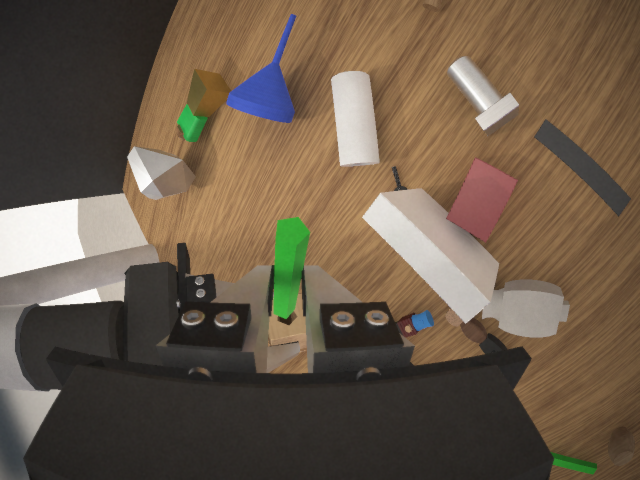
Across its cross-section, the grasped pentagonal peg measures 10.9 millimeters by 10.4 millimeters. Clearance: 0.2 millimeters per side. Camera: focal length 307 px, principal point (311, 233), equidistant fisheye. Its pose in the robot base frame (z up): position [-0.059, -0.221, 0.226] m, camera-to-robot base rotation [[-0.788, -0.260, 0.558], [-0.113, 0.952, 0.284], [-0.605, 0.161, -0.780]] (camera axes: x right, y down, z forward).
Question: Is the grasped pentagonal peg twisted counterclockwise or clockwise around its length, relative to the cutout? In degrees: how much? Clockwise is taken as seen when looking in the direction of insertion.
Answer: Counterclockwise, 1°
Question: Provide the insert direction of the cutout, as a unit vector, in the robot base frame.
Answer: [0.32, 0.81, -0.50]
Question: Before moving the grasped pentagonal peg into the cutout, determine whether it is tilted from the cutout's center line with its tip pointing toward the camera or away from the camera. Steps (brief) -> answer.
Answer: If it were straight, the grasped pentagonal peg would be seen about 23° from end-on
It's seen about 21° from end-on
Its rear end leans 23 - 21 = 2° toward the camera, so its tip points away from the camera
Answer: Away
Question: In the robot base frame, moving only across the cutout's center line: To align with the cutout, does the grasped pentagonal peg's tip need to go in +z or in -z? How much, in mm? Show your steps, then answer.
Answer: Move right ≈ 1.4 mm, along [-0.71, -0.14, -0.69]
Move away from the camera ≈ 2.9 mm, along [0.63, -0.57, -0.53]
z: 1.4 × -0.69 + 2.9 × -0.53 = -2.5 mm
Answer: -z, 2.5 mm
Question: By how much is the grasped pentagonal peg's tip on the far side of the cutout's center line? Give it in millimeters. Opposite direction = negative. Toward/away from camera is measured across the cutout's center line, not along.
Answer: -2.9
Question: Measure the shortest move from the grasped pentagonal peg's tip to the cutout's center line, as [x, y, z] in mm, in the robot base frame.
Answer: [0.8, -1.8, -2.5]
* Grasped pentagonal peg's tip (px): (283, 308)
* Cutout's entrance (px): (286, 315)
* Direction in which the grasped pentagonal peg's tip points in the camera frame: [-0.12, 0.57, 0.81]
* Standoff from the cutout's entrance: 17.2 mm
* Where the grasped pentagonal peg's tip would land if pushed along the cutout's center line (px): (284, 320)
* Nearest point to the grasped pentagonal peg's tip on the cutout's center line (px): (285, 302)
